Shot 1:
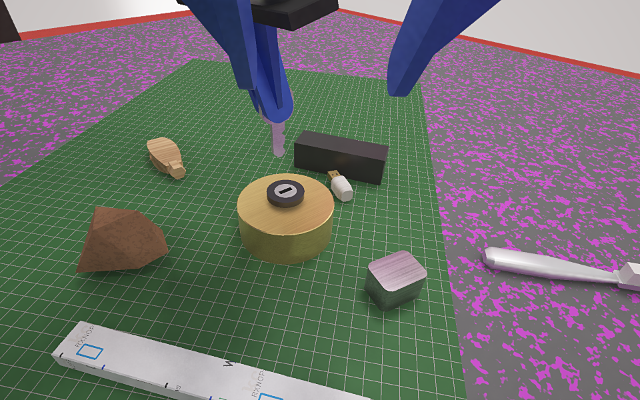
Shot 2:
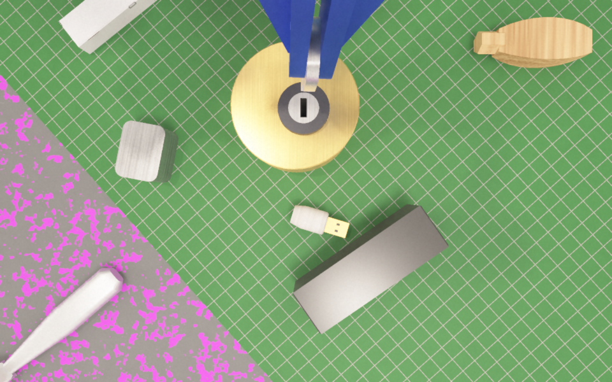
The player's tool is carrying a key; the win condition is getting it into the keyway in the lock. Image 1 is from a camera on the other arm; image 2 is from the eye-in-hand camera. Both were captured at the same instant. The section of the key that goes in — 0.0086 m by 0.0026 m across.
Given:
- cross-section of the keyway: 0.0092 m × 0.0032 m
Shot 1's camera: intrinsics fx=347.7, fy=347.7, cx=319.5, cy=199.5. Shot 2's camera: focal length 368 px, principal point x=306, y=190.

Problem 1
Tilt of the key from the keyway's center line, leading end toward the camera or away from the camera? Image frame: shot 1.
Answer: toward

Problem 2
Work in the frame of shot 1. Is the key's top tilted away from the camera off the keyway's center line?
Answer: yes

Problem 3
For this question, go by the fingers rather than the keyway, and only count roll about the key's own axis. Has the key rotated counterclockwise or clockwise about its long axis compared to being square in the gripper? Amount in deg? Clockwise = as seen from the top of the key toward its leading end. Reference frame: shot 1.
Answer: 0°

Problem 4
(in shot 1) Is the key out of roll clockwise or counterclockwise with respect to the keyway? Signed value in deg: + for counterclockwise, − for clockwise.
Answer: -1

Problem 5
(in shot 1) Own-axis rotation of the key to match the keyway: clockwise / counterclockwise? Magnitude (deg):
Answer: counterclockwise, 1°

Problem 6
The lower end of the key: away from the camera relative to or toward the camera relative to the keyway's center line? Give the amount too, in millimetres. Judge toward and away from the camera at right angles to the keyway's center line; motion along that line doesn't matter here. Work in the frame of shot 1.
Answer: toward, 1.2 mm

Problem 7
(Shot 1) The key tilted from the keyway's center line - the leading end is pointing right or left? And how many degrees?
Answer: right, 1°
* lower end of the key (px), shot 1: x=279, y=156
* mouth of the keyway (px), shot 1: x=285, y=190
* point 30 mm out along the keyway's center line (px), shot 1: x=284, y=151
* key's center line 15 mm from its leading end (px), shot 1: x=277, y=132
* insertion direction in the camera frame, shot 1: [-0.05, 0.78, 0.63]
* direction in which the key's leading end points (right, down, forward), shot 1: [-0.02, 0.83, 0.55]
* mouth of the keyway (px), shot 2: x=303, y=107
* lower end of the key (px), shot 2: x=304, y=82
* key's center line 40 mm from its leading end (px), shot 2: x=313, y=46
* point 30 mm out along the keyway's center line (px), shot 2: x=301, y=89
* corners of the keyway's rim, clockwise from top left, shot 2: x=300, y=98, x=307, y=98, x=306, y=117, x=300, y=117
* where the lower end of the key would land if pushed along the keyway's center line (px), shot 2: x=305, y=100
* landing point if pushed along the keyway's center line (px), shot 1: x=280, y=191
